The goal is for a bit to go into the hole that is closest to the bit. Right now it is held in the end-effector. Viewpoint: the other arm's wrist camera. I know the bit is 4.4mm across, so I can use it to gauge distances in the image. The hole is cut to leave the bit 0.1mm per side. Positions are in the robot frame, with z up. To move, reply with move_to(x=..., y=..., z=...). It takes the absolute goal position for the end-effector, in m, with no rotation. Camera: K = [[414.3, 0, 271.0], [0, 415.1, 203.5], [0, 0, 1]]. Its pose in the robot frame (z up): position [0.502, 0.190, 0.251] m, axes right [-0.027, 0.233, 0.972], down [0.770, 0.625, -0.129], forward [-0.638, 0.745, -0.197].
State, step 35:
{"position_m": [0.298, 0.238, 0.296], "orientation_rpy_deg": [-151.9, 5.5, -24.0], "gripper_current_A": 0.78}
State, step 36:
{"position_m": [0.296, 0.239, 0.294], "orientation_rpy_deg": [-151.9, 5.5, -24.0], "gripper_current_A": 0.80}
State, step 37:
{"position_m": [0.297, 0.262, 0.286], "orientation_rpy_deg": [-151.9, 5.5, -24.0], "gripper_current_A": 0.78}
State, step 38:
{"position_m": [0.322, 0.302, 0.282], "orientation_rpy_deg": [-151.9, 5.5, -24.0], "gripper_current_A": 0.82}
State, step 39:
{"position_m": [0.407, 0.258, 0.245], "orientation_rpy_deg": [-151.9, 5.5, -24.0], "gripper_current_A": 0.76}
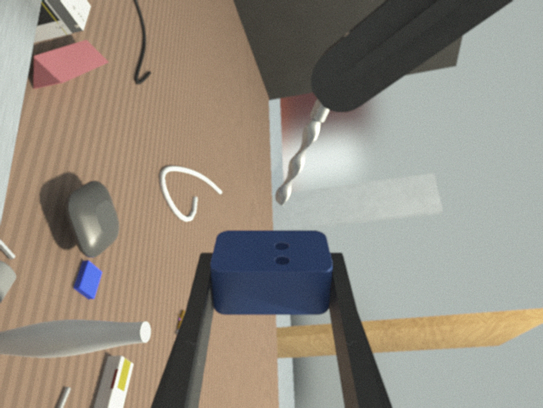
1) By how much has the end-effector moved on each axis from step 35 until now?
[0.109, 0.020, -0.051]
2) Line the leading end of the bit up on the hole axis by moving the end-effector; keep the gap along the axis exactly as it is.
move_to(x=0.406, y=0.258, z=0.246)
